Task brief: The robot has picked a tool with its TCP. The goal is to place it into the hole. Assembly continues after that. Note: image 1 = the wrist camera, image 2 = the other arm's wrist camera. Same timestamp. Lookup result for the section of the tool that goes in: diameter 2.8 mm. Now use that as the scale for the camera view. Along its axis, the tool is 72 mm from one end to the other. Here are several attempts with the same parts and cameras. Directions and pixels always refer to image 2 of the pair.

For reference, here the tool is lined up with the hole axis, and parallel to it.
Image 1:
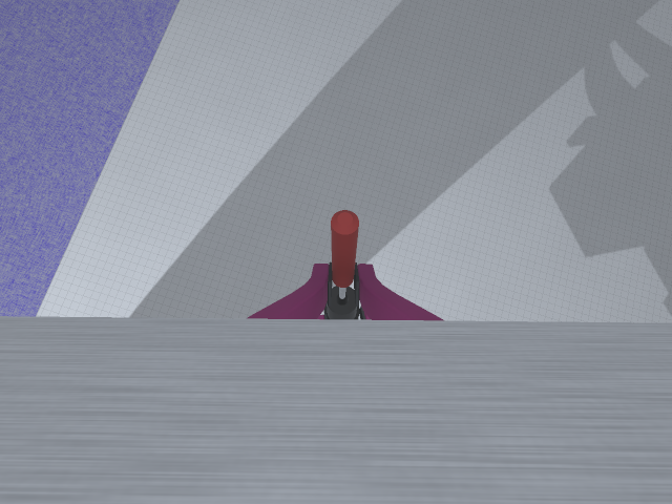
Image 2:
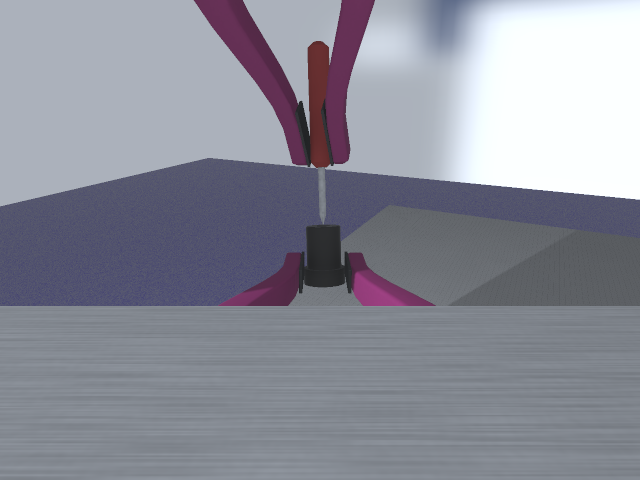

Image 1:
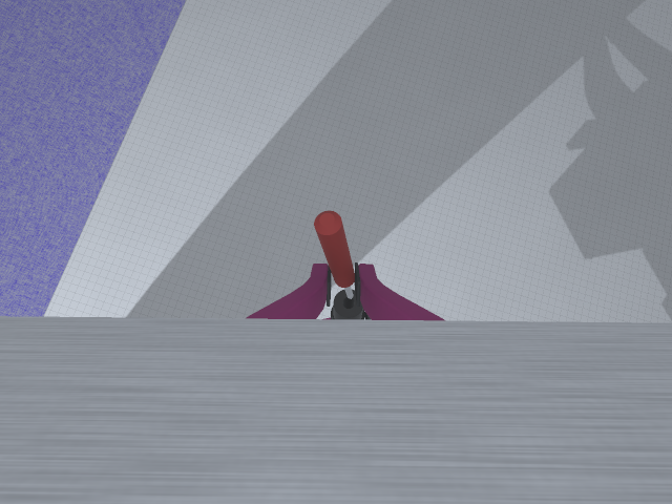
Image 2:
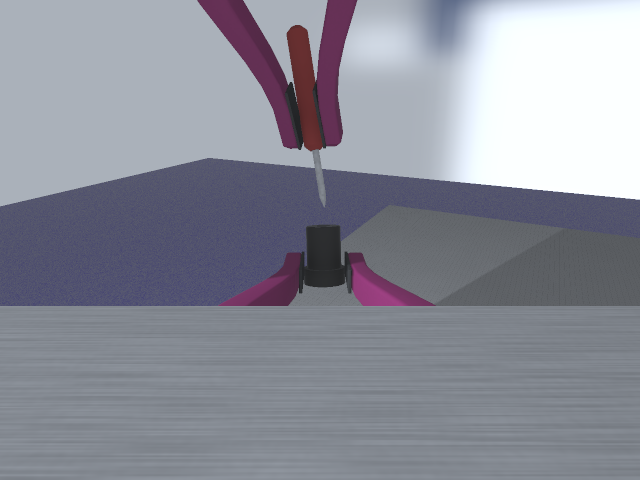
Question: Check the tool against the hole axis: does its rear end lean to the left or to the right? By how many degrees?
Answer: Left, 7°
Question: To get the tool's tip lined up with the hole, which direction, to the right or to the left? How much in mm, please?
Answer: Left, 0.8 mm
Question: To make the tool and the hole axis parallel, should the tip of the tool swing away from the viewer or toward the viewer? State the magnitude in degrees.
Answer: Away, 2°
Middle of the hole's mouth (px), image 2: (323, 225)
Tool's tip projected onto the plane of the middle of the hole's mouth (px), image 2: (325, 225)
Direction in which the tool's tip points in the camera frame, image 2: [0.16, 0.98, 0.08]

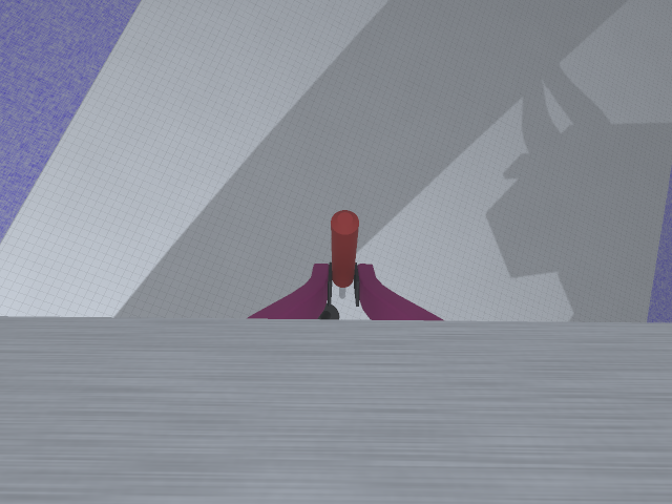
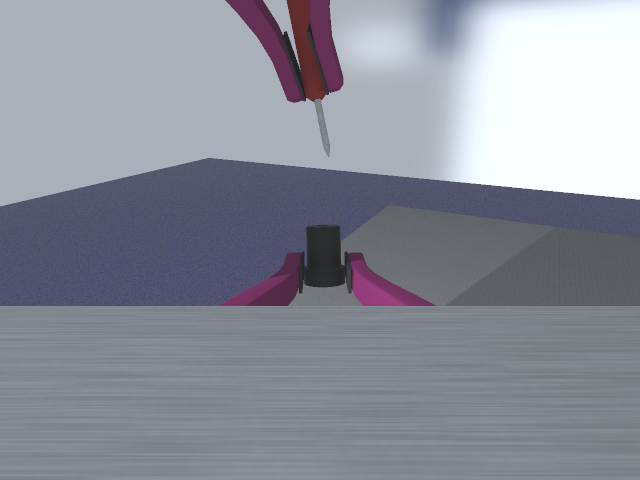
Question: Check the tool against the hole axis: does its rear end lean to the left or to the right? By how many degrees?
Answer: Left, 10°
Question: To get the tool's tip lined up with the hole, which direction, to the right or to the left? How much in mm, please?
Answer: Left, 3.1 mm
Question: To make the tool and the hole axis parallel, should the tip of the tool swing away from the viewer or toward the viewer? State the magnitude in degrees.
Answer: Away, 3°
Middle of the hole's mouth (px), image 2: (323, 225)
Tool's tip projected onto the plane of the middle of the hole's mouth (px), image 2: (330, 225)
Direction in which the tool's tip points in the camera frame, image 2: [0.20, 0.98, 0.06]
